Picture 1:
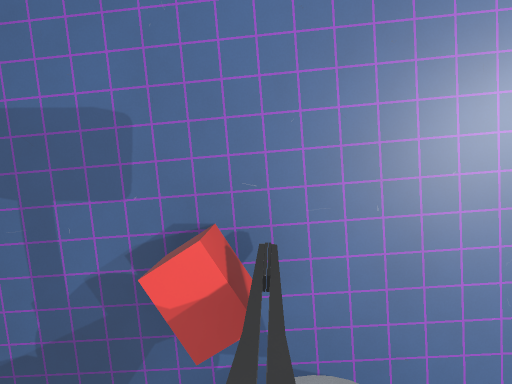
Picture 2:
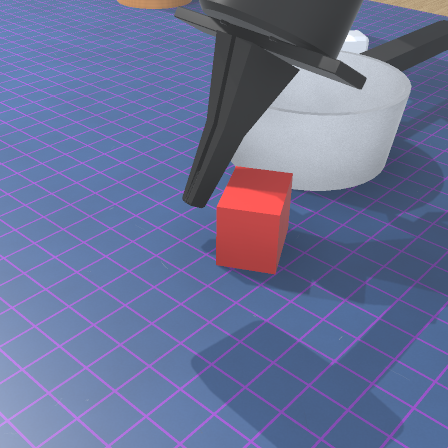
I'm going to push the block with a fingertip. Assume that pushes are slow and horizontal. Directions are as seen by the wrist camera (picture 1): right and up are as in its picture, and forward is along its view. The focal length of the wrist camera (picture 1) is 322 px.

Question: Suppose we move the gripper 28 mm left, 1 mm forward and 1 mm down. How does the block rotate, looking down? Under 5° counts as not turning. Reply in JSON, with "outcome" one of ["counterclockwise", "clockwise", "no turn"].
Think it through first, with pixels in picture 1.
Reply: The push goes from (267, 250) to (203, 251).
In picture 1, it goes mostly left.
The center of mass is at (206, 287).
The push's line passes above the center of mass.
Pushing left, above the center of mass, turns it counterclockwise.
Answer: {"outcome": "counterclockwise"}

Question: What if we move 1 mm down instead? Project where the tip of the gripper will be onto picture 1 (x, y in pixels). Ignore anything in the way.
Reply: (267, 253)

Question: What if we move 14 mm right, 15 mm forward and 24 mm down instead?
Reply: (296, 295)

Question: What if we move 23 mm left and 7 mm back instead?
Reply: (212, 253)

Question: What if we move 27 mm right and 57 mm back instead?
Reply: (382, 291)

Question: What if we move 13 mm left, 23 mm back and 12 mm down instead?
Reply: (234, 297)
